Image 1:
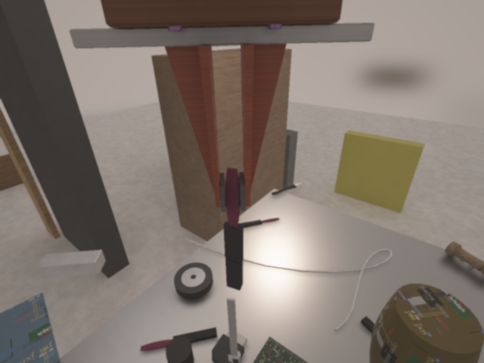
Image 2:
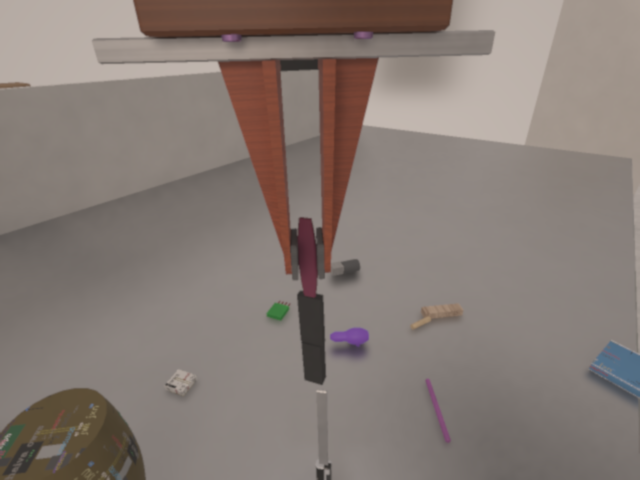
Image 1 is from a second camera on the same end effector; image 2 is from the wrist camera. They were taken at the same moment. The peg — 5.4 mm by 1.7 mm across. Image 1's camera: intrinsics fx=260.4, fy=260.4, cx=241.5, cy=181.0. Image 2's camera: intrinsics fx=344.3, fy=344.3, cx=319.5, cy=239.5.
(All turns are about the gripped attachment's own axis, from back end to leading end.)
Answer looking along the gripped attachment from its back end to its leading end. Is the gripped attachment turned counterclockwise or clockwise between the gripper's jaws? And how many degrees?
clockwise, 24°

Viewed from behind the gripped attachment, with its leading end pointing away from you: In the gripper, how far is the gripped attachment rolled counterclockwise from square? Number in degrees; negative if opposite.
-24

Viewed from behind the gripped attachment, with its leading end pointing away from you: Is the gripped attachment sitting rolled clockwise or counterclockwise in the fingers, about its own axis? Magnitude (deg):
clockwise, 24°

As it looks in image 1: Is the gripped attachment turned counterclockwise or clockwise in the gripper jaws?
clockwise
